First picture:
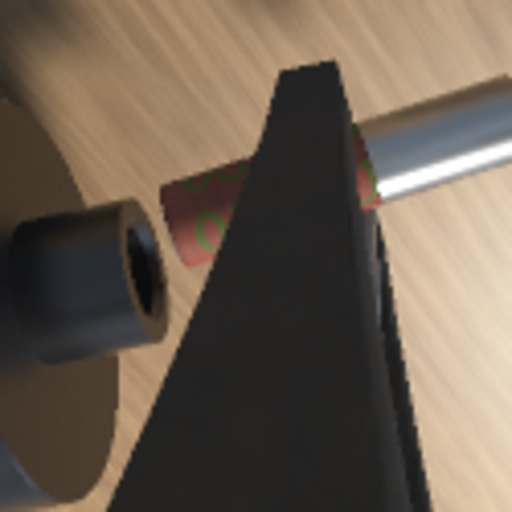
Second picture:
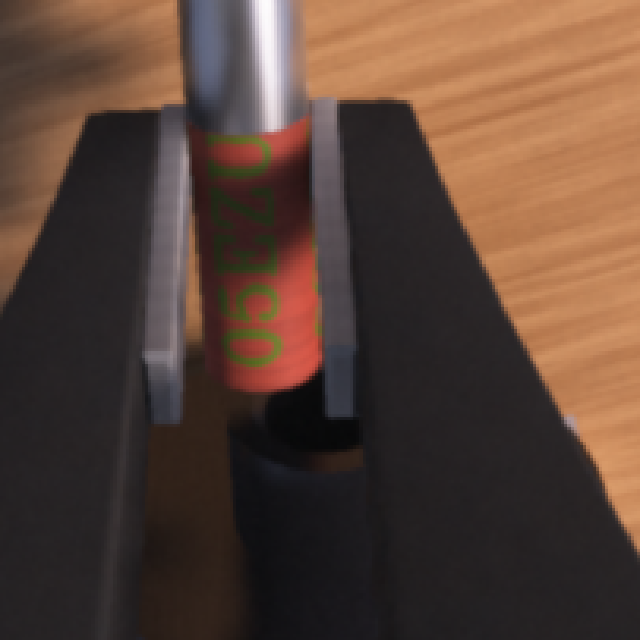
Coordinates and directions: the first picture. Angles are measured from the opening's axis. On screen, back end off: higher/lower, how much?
Higher, 6°

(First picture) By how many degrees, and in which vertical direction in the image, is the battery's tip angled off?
6° down

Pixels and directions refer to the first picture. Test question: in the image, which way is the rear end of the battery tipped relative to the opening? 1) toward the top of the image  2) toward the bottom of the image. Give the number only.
1

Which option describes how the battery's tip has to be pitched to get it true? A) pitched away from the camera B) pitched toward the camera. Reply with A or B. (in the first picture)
A

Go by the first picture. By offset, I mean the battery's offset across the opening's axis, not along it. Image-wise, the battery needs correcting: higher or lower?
Lower

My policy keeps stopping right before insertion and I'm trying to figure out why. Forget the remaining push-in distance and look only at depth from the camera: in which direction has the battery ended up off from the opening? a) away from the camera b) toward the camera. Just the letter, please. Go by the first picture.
b

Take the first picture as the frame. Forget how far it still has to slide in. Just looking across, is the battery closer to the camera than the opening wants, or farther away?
closer
